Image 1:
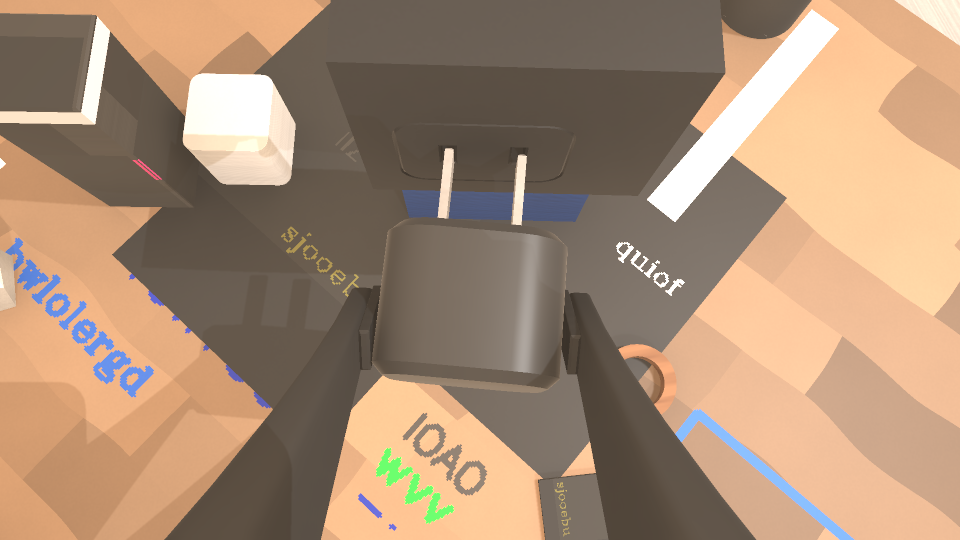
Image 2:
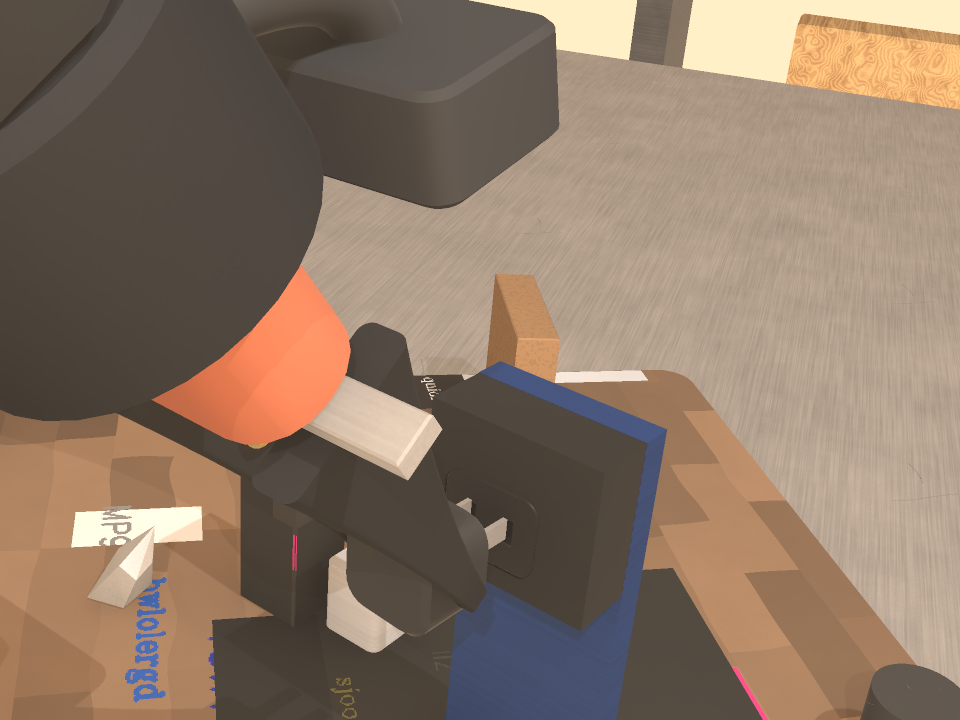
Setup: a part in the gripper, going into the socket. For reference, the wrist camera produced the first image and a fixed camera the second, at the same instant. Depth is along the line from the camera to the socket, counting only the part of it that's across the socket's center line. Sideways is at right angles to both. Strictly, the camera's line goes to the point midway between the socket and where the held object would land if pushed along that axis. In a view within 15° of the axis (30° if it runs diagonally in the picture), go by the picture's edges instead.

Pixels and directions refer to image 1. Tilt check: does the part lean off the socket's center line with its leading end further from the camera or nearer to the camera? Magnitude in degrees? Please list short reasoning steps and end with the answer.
Leading end at (485, 157)
30 mm back along its center line: (470, 324)
If it were straight, that would be at (482, 324)
The difference has a component of 0.6 px further from the camera
At about 0.96 px/mm, that's 0.6 / 0.96 = 0.6 mm
Its rear end leans asin(0.6 / 30) = 1° that way, so its leading end points nearer to the camera
=> 1° nearer
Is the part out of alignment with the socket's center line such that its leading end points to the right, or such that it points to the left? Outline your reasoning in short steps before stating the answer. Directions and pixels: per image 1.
Leading end at (485, 157)
30 mm back along its center line: (470, 324)
If it were straight, that would be at (482, 324)
The difference has a component of 12.3 px to the left
At about 5.99 px/mm, that's 12.3 / 5.99 = 2.1 mm
Its rear end leans asin(2.1 / 30) = 4° that way, so its leading end points to the right
=> Right
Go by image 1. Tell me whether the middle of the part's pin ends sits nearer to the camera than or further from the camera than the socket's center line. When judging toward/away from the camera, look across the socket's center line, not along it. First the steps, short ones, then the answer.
Image 1: leading end at (485, 157), socket at (482, 155)
Image 2: leading end at (487, 517), socket at (488, 523)
Let g be the gap along the axis, d the offset away from image 1's camera, and s the offset to the right in image 1
s ≈ 0.5 mm
In image 1 it looks 0.3 mm out along the axis: 0.92 g + 0.4 d = 0.3
In image 2 it looks -1.5 mm across the axis (down is positive): 0.65 d + 0.76 s = -1.5
Solving: g = 1.6 mm, d = -2.9 mm
=> Nearer
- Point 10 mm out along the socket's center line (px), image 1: (481, 207)
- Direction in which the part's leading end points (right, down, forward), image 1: [0.09, -0.97, 0.22]
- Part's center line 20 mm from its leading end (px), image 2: (437, 547)
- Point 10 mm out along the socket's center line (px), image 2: (466, 538)
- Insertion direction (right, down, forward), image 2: [0.60, -0.30, 0.74]
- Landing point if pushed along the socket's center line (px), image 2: (490, 515)
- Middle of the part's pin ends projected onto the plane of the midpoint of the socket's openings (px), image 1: (485, 149)
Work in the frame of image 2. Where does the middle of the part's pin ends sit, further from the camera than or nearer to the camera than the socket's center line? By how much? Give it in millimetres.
2.5 mm nearer
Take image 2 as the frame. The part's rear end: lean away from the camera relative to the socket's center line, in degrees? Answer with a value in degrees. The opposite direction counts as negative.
4
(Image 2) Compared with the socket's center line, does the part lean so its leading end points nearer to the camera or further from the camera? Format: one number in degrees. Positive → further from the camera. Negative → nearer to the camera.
-4
